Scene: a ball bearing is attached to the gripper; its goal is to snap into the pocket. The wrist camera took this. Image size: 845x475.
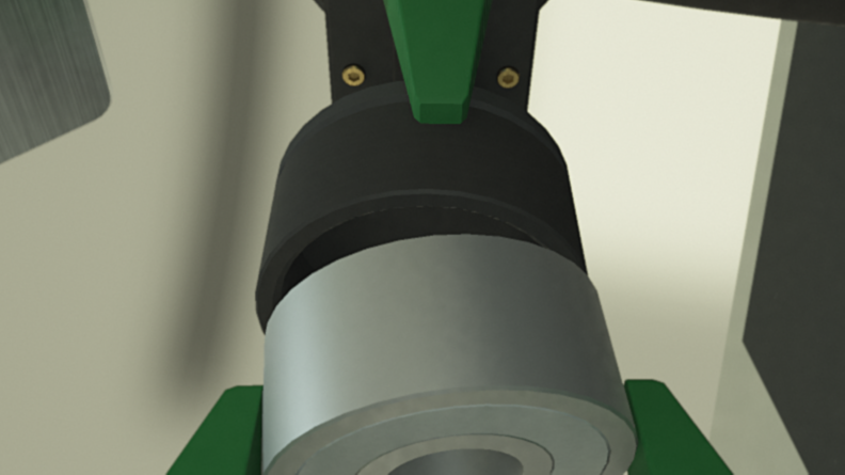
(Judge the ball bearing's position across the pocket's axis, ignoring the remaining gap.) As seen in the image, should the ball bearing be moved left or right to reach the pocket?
Left
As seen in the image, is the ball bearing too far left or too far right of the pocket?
Too far right
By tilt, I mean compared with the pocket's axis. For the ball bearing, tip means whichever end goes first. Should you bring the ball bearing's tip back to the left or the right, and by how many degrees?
The right, 6°
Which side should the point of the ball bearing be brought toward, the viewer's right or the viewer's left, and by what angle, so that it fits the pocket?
The viewer's right, 6°
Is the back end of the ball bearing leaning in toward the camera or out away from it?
away
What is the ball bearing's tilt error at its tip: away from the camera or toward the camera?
The tip is off by 7° toward the camera.
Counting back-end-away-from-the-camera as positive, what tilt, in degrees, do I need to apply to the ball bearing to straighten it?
-7 degrees
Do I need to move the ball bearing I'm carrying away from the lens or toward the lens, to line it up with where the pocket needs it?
I need to move it away from the lens.
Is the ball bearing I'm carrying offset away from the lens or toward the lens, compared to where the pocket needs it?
It's offset toward the lens.
